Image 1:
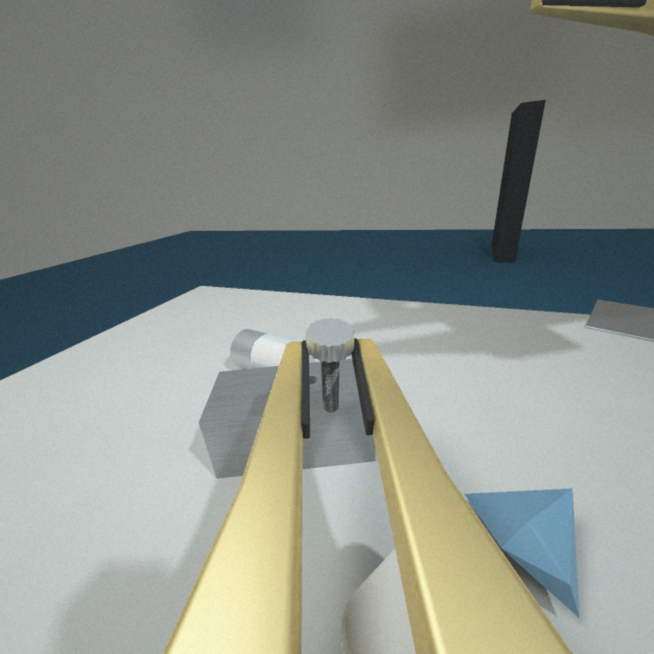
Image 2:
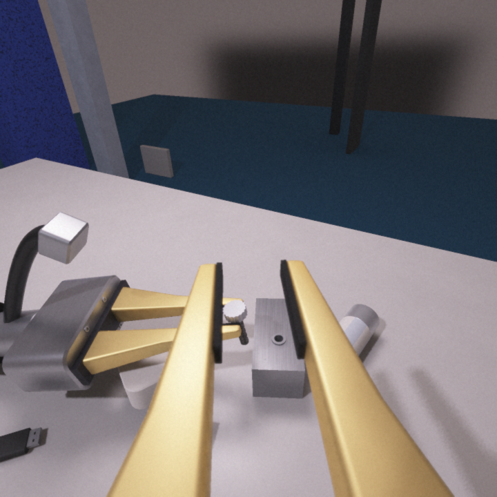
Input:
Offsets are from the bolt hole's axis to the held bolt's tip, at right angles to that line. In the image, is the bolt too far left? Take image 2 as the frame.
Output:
Yes

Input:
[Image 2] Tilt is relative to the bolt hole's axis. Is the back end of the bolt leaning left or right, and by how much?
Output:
Left, 9°

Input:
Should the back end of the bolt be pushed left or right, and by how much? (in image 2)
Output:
Right, 9°

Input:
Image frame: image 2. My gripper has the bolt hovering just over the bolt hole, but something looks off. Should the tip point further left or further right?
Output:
Further left.

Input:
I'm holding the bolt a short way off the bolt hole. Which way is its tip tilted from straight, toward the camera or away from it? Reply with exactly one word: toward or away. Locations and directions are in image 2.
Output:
away

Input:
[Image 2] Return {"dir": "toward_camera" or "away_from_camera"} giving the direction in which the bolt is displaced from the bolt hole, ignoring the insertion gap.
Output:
{"dir": "toward_camera"}
